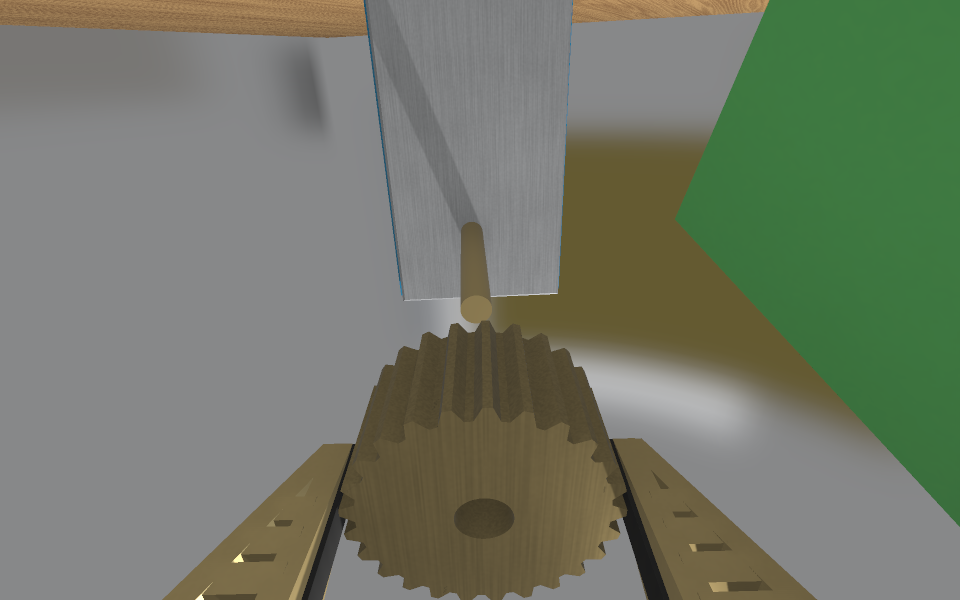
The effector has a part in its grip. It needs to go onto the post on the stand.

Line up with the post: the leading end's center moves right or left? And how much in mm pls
0.0 mm
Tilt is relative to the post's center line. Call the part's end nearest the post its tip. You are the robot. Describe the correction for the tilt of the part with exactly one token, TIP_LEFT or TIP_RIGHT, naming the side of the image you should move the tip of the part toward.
TIP_LEFT
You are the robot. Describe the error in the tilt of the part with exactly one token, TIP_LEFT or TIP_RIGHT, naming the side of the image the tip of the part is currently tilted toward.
TIP_RIGHT
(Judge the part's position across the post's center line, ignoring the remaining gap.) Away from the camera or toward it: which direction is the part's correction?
Toward the camera.
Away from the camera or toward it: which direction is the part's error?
Away from the camera.
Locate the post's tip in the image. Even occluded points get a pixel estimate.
[476, 309]
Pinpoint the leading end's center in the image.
[482, 416]
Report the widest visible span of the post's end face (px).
32
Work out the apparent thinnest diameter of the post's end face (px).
28
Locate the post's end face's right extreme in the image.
[492, 308]
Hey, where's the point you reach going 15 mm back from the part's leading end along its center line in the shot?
[483, 487]
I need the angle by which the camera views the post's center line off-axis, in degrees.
28.7
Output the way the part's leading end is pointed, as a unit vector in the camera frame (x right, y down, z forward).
[-0.02, -0.46, 0.89]
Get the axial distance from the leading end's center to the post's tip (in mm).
37.9
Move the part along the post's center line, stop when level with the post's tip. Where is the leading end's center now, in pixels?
[476, 312]
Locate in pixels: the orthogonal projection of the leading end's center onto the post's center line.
[482, 413]
